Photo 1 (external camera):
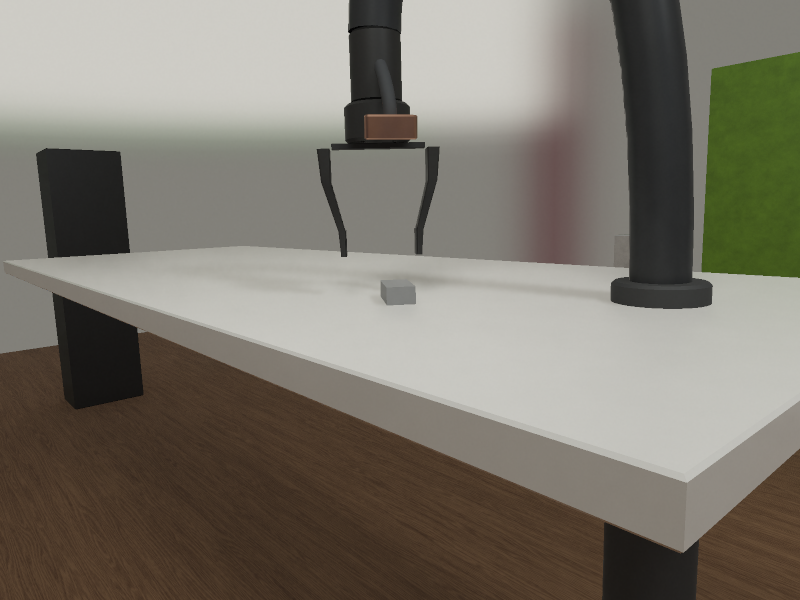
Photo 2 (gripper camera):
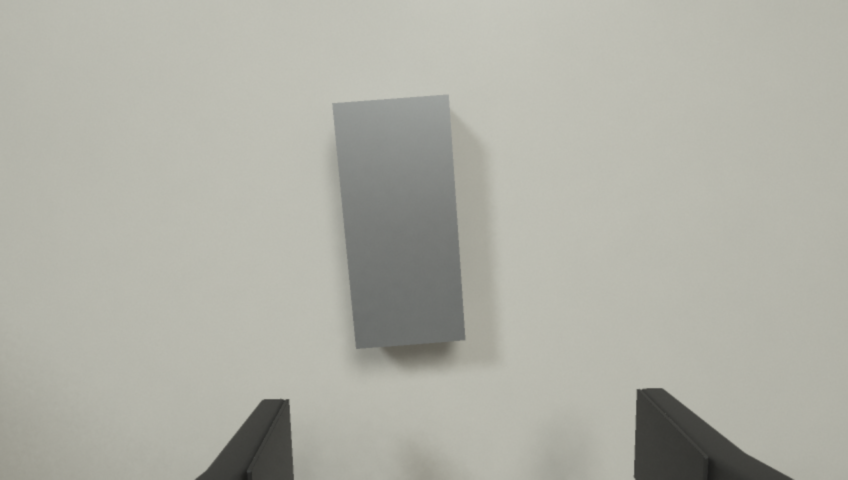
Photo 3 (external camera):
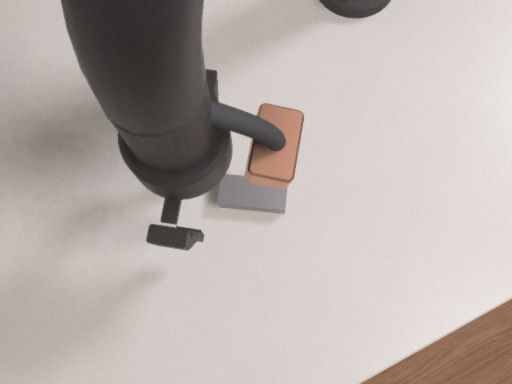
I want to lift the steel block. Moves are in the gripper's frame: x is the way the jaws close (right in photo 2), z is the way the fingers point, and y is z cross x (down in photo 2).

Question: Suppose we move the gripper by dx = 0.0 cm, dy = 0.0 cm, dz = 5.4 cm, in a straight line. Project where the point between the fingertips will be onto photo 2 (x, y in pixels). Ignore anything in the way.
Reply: [448, 355]

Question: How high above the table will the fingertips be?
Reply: -0.9 cm

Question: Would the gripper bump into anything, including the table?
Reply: Yes
